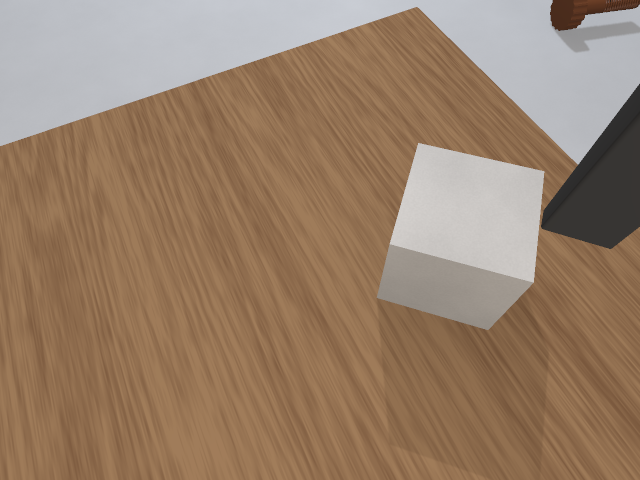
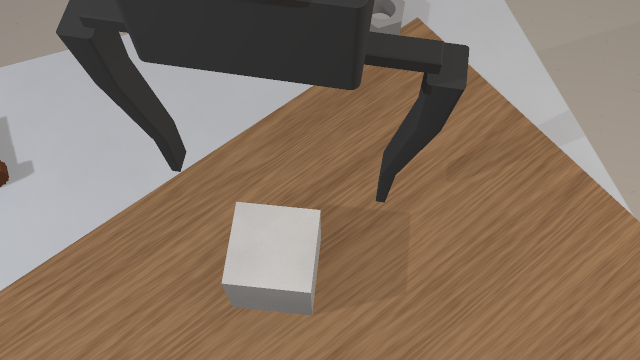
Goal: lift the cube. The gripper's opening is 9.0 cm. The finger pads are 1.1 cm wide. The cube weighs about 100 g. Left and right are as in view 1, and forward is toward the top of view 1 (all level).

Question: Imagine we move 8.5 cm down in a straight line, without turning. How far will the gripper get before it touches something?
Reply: All the way
